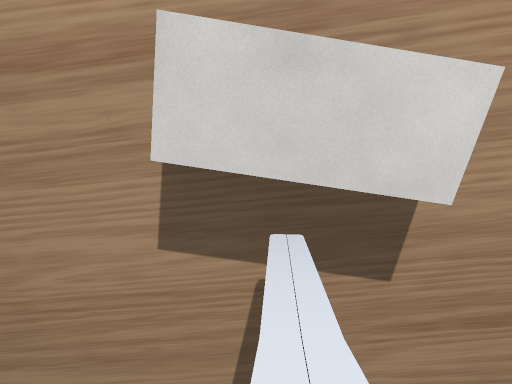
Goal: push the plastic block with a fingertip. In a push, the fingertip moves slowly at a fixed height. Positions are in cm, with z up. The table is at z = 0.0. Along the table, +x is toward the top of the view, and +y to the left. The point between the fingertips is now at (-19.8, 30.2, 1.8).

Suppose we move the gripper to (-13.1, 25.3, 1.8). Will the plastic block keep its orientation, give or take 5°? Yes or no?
No

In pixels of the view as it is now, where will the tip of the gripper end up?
(435, 67)

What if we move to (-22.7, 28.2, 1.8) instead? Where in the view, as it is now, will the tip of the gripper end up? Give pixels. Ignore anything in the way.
(327, 295)
